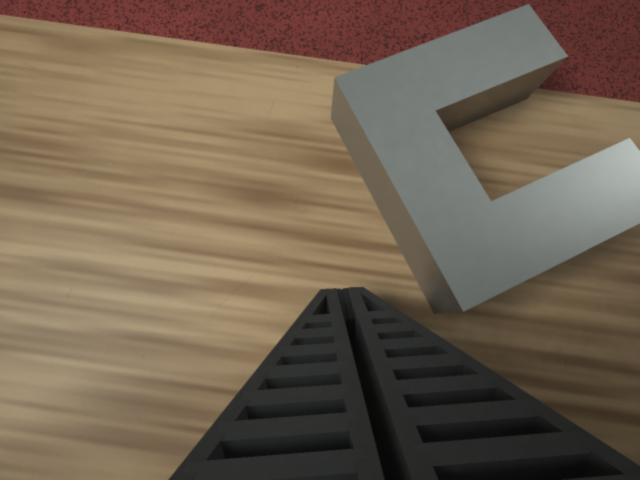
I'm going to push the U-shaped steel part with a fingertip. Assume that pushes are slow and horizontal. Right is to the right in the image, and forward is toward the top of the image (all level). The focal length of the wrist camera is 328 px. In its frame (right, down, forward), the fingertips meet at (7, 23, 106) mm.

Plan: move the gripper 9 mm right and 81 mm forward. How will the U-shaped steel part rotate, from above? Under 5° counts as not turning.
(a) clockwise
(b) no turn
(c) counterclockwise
a

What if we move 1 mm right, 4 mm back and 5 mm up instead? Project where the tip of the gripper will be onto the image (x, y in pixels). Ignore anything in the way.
(346, 324)
